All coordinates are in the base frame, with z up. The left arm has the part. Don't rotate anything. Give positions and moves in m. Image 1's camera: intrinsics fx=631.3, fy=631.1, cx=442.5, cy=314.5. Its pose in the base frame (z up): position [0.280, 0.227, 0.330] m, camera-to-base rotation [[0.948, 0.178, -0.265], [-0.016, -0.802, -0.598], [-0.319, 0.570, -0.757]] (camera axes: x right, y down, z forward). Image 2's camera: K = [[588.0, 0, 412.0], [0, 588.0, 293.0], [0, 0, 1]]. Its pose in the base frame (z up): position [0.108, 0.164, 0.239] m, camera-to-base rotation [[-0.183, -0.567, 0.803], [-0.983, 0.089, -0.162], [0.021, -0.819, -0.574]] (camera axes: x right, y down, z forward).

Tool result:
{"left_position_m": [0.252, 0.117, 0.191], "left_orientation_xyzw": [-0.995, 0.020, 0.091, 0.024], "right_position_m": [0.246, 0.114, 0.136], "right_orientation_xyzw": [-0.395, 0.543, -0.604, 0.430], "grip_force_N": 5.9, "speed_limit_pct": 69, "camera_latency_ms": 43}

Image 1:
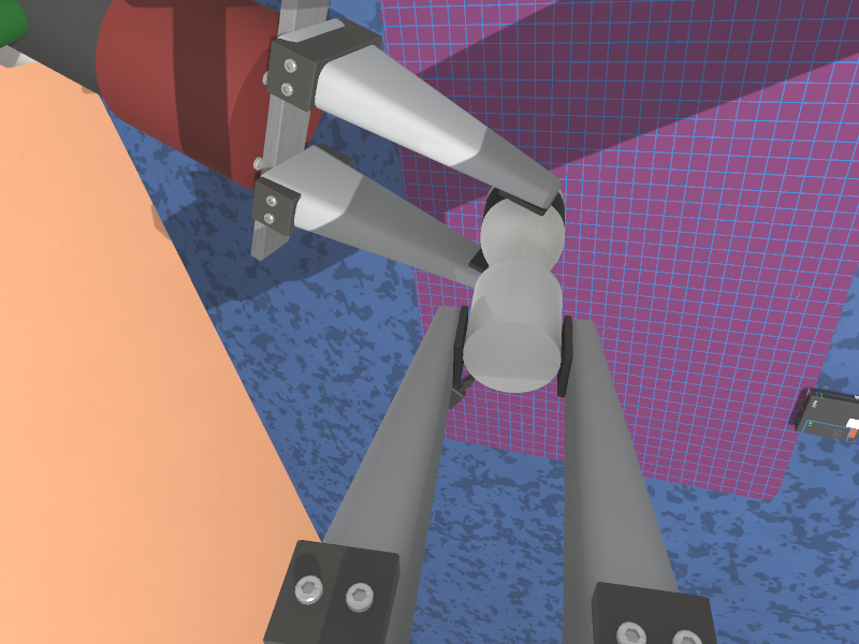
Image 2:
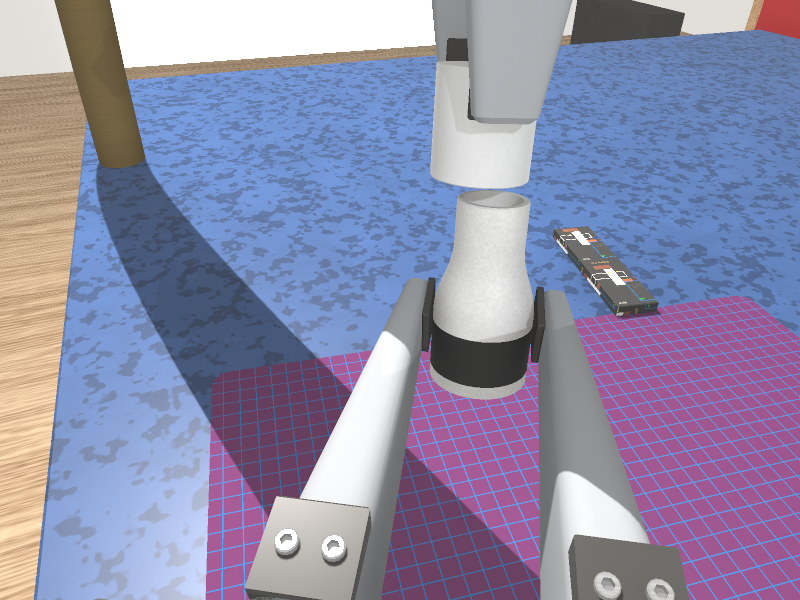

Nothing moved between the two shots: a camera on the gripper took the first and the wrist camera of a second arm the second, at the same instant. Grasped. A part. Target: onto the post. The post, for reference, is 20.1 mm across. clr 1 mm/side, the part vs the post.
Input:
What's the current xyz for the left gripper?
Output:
[0.252, 0.117, 0.191]
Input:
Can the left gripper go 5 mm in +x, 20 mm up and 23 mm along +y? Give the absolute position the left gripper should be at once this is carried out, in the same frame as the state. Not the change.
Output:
[0.257, 0.140, 0.211]
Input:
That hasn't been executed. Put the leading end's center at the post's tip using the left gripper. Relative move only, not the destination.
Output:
[-0.001, -0.004, -0.006]
